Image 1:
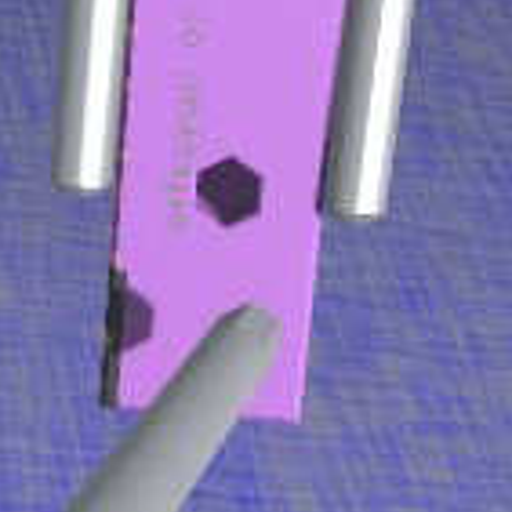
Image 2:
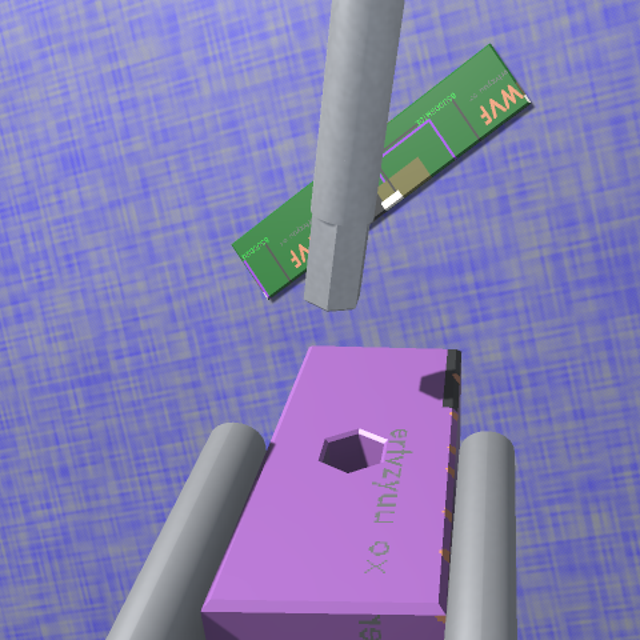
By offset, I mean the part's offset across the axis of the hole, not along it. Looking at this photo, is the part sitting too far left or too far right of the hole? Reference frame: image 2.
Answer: It's sitting too far left.
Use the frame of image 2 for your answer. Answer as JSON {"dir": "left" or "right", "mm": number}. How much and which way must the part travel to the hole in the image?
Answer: {"dir": "right", "mm": 1.2}
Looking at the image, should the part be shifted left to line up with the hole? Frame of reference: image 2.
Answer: No
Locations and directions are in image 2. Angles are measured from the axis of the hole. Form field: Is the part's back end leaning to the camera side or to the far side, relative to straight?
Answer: The back end leans 3° to the camera side.
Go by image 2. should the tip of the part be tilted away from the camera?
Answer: no
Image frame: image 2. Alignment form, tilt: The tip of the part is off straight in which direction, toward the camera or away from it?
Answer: The tip is off straight by 3° away from the camera.
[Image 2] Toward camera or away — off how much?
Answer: 10.3 mm away from the camera.
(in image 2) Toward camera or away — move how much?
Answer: 10.3 mm toward the camera.
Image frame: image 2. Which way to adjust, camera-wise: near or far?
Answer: Near.
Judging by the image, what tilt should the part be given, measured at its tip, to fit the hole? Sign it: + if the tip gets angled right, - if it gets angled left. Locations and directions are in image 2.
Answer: 9°
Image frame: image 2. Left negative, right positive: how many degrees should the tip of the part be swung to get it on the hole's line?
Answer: 9°
